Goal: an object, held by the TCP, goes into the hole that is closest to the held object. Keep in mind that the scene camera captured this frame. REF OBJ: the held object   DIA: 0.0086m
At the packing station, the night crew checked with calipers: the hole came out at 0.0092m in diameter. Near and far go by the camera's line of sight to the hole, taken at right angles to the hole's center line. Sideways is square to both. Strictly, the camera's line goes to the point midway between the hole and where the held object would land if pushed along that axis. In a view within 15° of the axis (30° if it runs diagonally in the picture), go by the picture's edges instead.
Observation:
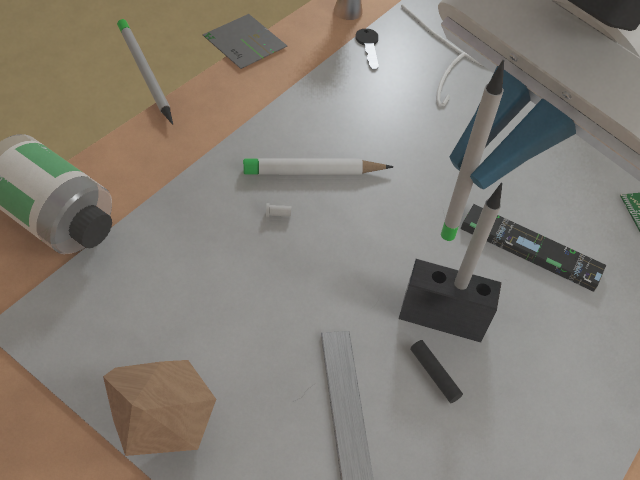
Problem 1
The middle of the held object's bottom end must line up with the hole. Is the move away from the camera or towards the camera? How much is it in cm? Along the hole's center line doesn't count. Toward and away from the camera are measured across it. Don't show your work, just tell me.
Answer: 0.24 cm away
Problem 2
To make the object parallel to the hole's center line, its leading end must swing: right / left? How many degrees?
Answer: 1° left
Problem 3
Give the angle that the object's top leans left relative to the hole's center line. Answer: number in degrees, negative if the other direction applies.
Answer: 1
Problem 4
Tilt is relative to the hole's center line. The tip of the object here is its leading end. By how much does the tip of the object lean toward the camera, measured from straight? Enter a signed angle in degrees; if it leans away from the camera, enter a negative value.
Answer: -3°
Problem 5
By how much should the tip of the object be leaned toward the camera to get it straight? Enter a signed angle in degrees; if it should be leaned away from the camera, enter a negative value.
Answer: 3°
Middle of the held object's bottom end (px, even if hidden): (447, 235)
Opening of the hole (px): (439, 277)
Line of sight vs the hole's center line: 37°
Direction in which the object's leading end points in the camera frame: [-0.05, 0.58, 0.82]
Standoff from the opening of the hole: 4.34 cm
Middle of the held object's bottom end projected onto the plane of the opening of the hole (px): (433, 278)
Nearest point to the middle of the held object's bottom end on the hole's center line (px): (454, 234)
